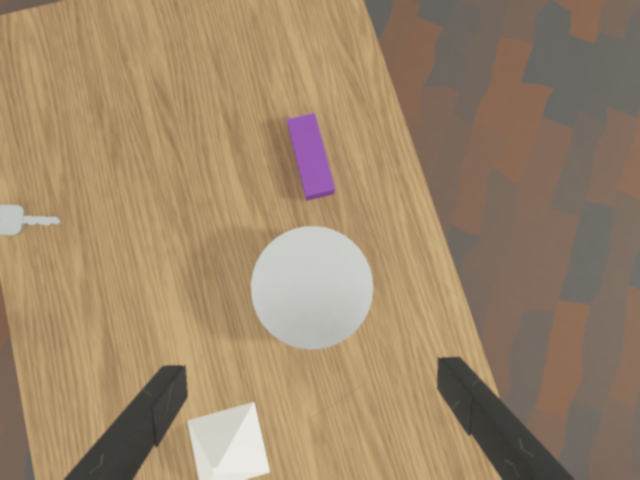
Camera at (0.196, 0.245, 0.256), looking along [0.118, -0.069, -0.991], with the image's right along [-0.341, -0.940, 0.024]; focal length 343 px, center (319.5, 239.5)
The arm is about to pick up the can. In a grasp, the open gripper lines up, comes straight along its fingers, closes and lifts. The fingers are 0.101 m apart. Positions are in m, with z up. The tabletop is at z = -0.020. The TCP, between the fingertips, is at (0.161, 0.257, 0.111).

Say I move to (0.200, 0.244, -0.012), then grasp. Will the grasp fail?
No.

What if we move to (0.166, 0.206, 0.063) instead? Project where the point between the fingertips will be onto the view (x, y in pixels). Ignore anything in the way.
(396, 312)

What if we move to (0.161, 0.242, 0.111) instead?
(346, 363)

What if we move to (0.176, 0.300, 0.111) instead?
(200, 379)

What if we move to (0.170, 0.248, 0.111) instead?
(326, 349)

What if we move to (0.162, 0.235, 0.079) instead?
(352, 342)

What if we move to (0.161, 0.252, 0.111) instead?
(324, 372)

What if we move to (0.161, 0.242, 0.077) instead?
(341, 348)

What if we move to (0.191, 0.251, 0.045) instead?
(306, 297)
